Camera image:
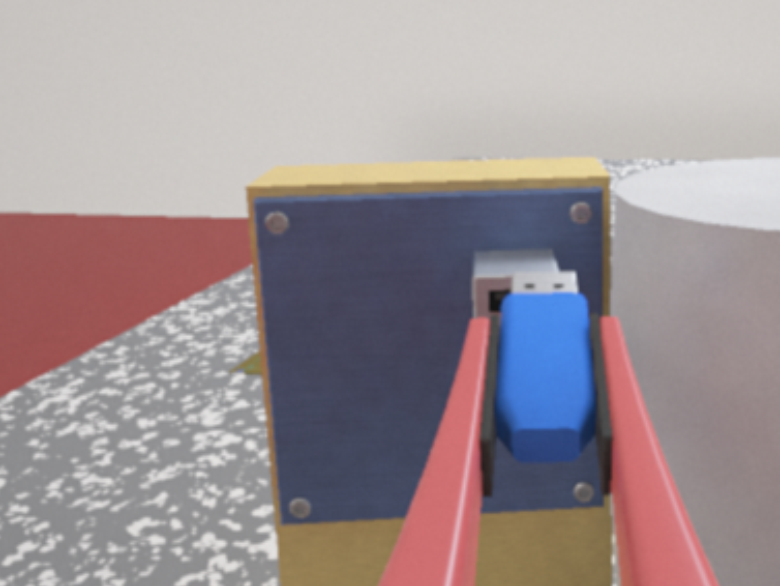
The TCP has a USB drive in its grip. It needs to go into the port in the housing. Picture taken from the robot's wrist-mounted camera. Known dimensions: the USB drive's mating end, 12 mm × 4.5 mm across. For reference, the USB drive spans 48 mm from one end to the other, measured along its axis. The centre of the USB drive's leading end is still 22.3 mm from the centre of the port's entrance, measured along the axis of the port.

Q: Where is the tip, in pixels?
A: (544, 281)
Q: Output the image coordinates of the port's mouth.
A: (517, 300)
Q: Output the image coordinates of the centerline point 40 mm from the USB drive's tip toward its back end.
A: (545, 409)
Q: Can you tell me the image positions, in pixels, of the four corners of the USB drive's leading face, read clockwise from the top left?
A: (512, 272), (575, 271), (575, 291), (513, 292)
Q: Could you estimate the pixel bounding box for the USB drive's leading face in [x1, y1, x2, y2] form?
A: [512, 271, 575, 292]
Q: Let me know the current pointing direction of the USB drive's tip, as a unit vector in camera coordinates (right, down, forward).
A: [-0.02, -0.41, 0.91]
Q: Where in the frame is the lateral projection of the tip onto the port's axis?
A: (521, 334)
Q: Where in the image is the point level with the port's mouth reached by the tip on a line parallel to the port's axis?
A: (537, 253)
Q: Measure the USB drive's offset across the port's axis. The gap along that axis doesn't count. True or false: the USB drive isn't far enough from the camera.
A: True
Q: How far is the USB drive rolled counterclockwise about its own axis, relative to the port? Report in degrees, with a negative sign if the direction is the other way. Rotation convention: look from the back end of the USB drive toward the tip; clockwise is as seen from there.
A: 0
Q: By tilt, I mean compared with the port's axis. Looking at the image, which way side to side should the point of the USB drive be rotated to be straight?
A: Left
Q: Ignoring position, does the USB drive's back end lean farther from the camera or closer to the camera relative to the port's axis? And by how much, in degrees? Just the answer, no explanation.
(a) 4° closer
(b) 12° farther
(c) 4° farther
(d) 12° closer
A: b
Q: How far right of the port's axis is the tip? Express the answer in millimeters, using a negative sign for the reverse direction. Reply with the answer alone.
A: 6.1
